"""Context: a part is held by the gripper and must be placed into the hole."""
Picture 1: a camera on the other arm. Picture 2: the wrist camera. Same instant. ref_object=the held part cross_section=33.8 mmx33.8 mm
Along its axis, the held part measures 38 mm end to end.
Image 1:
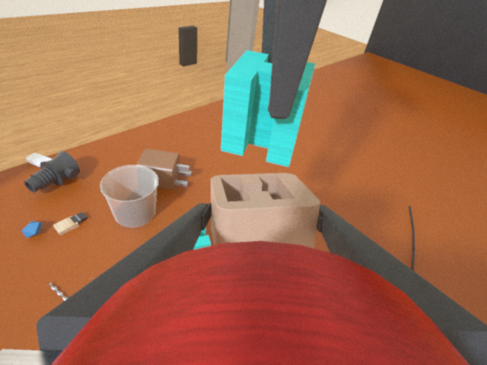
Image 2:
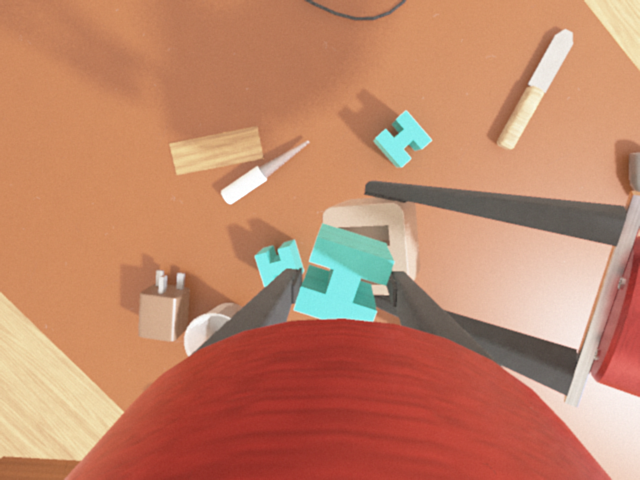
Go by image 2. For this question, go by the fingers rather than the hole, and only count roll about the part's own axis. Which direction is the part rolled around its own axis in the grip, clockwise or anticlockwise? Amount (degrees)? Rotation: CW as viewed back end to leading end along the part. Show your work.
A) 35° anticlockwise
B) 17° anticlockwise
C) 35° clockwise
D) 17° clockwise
Across its leading end, its midline runs from (312, 253) to (375, 273)
Square in the fingers, that would run from (311, 263) to (376, 264)
So it's rolled about 17° clockwise
=> D
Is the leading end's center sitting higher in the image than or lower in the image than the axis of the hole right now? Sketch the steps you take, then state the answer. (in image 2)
Leading end at (343, 263), hole at (361, 255)
Gap along the axis ≈ 25.9 mm
Pushed straight in, it lands at (360, 251)
Its miss has a component of 4.7 px toward the top of the picture
Scale that way ≈ 1.68 px/mm
Offset = 4.7 / 1.68 = 2.8 mm
=> Higher
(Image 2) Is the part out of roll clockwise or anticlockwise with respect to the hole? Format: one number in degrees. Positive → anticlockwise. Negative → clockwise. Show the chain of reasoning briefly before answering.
Across its leading end, its midline runs from (312, 253) to (375, 273)
Matched to the hole, that would run from (311, 267) to (376, 260)
So it's rolled about 24° clockwise
=> -24
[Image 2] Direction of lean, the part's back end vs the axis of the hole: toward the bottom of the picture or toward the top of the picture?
Up
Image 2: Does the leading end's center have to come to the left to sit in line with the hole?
No
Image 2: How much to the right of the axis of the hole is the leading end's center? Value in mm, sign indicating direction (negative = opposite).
-0.9
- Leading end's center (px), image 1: (262, 140)
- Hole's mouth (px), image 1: (254, 187)
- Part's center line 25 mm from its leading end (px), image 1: (269, 95)
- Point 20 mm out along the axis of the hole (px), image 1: (256, 151)
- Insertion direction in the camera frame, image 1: [-0.03, 0.93, 0.36]
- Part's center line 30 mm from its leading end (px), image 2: (343, 281)
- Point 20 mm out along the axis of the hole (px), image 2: (349, 265)
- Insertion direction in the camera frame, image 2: [0.41, -0.23, 0.88]
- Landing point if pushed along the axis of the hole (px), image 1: (259, 186)
